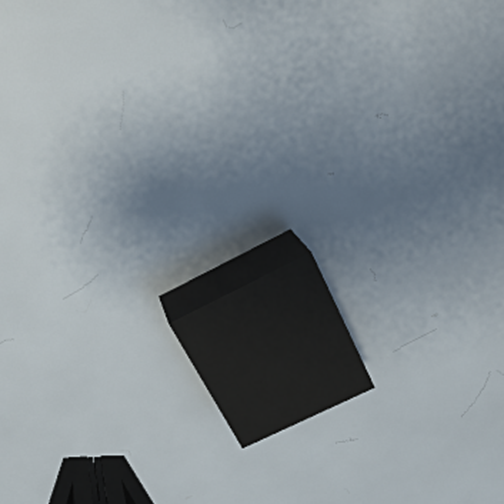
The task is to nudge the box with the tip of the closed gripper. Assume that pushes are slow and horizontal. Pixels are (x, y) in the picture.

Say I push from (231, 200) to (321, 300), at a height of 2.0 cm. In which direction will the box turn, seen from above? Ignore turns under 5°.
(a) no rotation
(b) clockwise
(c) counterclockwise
b
